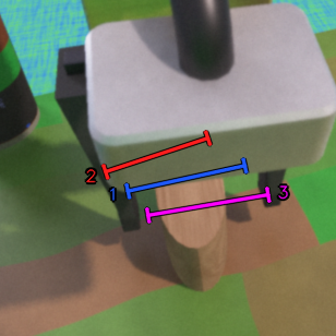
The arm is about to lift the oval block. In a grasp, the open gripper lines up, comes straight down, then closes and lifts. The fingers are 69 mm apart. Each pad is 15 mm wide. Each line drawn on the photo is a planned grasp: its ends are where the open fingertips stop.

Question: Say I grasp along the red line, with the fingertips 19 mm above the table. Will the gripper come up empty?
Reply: Yes.
